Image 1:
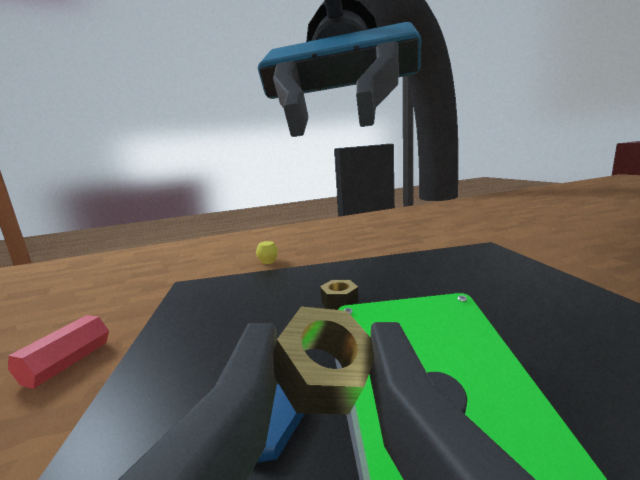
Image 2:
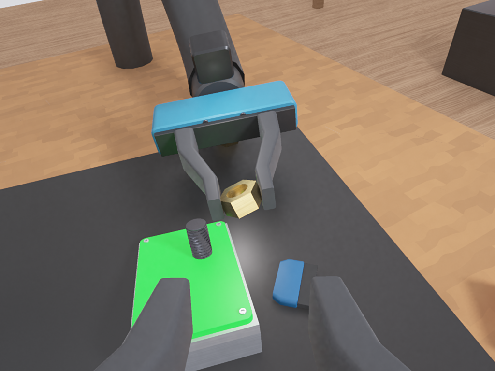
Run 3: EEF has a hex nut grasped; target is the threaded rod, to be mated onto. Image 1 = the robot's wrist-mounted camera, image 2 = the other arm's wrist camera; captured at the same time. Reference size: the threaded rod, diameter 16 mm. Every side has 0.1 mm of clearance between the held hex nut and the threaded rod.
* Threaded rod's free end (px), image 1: (440, 391)
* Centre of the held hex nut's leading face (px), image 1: (318, 371)
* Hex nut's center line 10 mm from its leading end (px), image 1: (326, 350)
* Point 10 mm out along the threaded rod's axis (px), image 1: (445, 370)
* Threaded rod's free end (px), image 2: (195, 224)
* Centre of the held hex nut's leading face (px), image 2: (245, 206)
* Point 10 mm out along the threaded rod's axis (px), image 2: (193, 212)
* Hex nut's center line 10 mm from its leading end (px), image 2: (239, 194)
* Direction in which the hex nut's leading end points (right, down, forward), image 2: [0.42, 0.81, 0.41]
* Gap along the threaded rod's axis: 8.8 mm
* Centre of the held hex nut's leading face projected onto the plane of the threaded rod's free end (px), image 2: (246, 216)
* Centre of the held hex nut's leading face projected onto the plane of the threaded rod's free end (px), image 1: (319, 389)

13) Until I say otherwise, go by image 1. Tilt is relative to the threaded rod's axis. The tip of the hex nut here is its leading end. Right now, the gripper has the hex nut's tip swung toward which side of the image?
Left

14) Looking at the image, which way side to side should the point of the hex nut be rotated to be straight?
Right

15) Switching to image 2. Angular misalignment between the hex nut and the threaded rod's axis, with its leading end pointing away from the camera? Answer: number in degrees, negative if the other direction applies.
-4

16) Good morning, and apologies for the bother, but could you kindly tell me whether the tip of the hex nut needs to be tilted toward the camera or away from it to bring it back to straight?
Away
